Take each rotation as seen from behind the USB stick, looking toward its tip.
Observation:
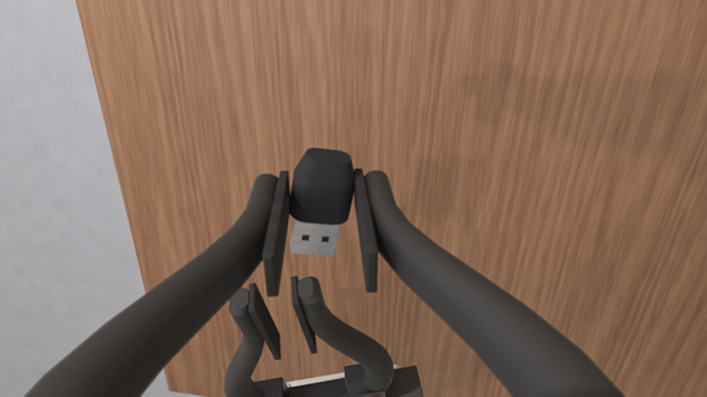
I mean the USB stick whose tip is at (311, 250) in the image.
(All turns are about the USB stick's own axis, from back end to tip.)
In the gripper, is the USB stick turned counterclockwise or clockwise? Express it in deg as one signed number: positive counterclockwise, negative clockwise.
+5
